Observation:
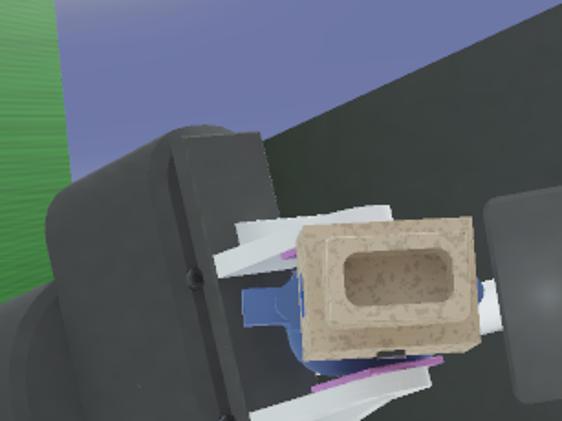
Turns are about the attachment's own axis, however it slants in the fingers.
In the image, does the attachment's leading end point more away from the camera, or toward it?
toward

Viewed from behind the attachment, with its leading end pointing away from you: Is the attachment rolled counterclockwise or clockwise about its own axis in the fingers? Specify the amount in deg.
counterclockwise, 9 degrees

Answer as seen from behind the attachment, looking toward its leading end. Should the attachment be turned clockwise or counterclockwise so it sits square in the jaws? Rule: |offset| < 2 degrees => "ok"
clockwise
